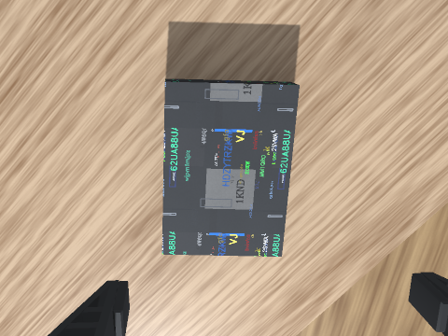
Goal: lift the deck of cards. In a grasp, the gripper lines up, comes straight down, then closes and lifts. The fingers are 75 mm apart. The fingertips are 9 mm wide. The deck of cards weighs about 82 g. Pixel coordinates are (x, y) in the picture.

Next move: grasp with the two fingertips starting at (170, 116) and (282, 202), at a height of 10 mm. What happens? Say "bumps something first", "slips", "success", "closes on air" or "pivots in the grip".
bumps something first
